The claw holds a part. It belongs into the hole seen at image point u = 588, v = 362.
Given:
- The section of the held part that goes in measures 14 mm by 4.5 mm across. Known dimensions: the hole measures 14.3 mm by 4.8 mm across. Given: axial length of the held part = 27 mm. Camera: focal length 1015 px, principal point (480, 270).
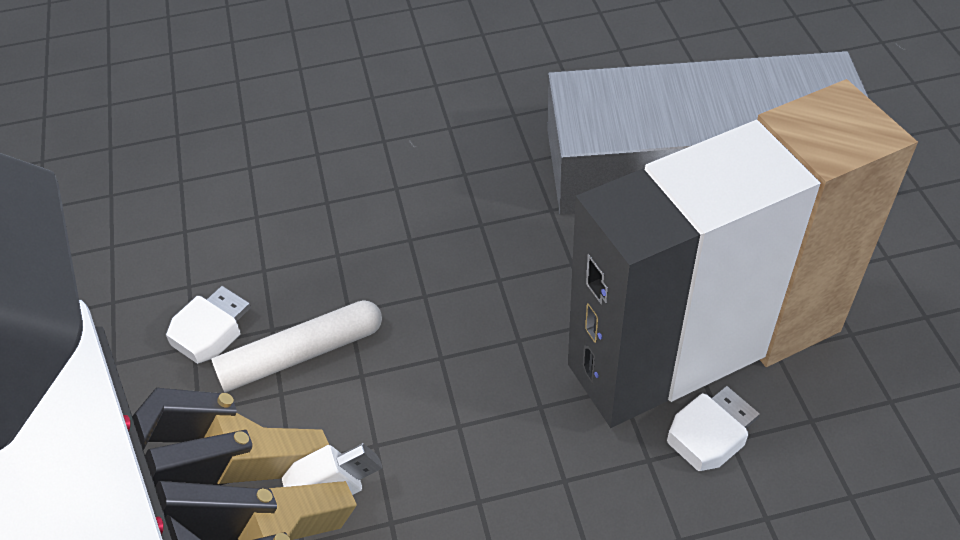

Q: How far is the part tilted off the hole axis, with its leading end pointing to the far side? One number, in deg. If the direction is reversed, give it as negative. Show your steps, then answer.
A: If it were straight, the part would be seen about 85° from end-on
It's seen about 105° from end-on
Its tail end leans 105 - 85 = 20° to the far side, so its leading end points to the near side
Answer: -20
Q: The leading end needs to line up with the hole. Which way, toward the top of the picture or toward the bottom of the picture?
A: down
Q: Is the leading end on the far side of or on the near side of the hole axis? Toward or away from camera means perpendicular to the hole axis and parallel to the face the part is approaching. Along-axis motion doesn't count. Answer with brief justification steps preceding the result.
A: Leading end at (371, 454), hole at (588, 362)
Gap along the axis ≈ 73.1 mm
Pushed straight in, it lands at (577, 361)
Its miss has a component of 9.8 px to the far side
Scale that way ≈ 0.95 px/mm
Offset = 9.8 / 0.95 = 10.3 mm
Answer: far side
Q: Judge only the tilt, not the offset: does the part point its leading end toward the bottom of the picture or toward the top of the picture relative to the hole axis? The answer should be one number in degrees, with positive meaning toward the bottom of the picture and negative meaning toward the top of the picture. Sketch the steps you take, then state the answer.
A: Leading end at (371, 454)
20 mm back along its center line: (315, 483)
If it were straight, that would be at (311, 481)
The difference has a component of 2.9 px toward the bottom of the picture
At about 3.27 px/mm, that's 2.9 / 3.27 = 0.9 mm
Its tail end leans asin(0.9 / 20) = 3° that way, so its leading end points toward the top of the picture
Answer: -3
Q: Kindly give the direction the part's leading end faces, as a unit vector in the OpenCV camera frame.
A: [0.88, -0.46, -0.08]
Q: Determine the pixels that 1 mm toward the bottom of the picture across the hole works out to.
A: 3.2
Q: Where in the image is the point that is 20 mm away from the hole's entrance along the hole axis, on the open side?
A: (533, 387)
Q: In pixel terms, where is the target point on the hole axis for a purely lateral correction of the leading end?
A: (377, 458)
